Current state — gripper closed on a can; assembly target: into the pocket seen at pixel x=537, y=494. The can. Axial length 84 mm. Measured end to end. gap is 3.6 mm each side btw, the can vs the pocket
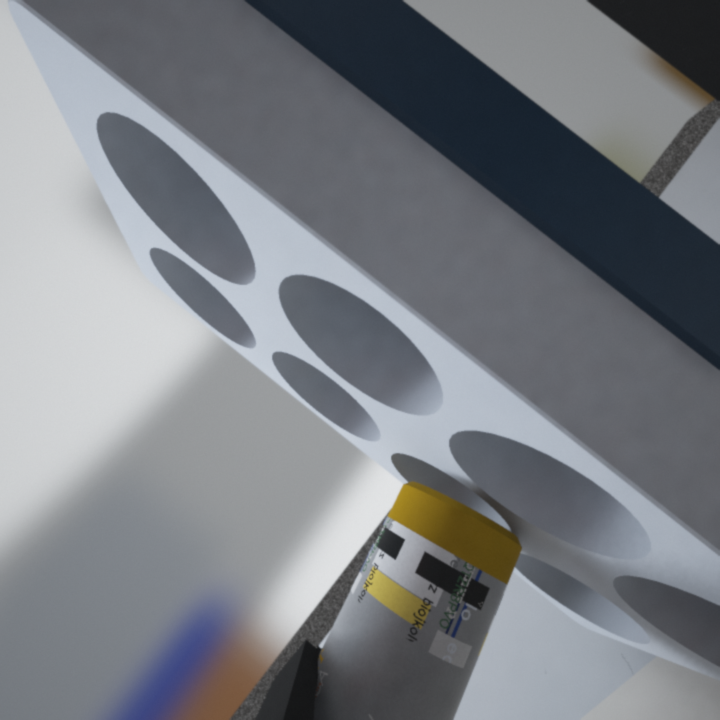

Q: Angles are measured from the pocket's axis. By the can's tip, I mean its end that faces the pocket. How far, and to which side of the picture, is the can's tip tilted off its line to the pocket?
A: 6° to the left
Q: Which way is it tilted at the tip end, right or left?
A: left
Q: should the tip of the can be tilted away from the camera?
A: yes
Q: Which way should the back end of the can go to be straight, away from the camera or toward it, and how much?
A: Toward the camera, 9 degrees.
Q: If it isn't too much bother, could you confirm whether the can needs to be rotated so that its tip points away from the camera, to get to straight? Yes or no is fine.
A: Yes
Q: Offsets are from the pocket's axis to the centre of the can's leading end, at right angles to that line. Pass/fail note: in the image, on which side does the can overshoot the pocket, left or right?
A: Left
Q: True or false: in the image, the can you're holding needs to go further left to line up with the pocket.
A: False
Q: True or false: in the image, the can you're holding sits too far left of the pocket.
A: True
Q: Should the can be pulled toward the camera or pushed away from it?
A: pulled
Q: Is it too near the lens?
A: No
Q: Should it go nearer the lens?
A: Yes
